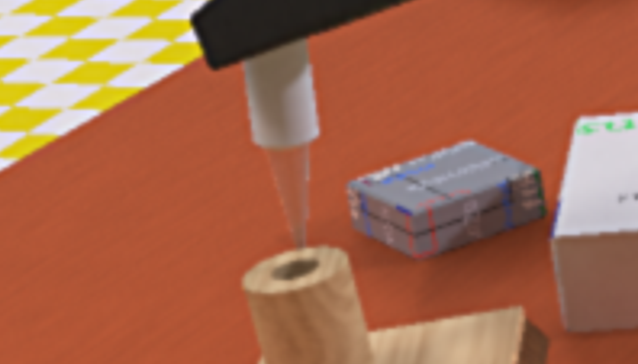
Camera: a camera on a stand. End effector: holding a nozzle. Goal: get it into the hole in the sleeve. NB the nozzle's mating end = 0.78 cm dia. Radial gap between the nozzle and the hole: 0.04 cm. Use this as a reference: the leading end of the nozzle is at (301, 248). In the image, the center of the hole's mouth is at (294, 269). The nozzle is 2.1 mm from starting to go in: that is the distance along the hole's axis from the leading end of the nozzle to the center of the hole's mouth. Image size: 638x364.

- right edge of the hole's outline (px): (319, 263)
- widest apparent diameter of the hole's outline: 51 px
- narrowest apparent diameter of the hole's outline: 18 px
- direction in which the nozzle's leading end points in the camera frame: [0.14, 0.97, 0.19]
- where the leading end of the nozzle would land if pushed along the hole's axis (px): (304, 260)
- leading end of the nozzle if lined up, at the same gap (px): (291, 258)
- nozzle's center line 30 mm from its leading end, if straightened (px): (256, 83)
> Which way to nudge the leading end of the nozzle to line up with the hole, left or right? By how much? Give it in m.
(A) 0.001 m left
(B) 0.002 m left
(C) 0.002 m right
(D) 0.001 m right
B
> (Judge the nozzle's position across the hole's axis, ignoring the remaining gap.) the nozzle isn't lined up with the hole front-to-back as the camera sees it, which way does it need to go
forward, toward the camera
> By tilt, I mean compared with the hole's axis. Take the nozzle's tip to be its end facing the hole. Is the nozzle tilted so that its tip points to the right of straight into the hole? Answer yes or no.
no
